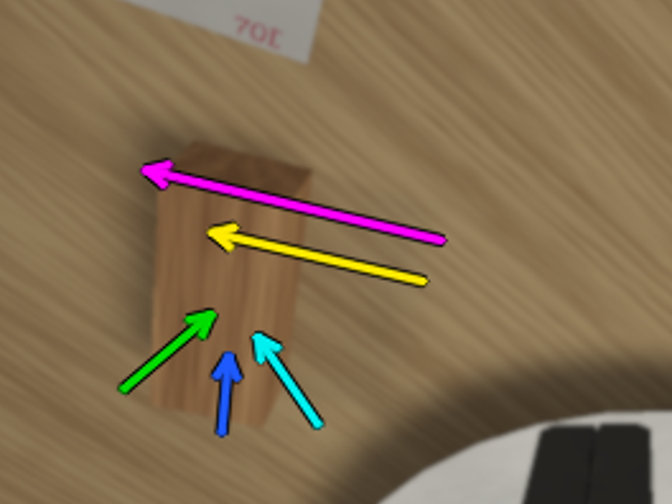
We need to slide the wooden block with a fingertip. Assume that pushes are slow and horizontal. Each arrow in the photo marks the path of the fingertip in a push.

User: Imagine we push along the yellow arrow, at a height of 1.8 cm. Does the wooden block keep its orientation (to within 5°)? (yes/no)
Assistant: no
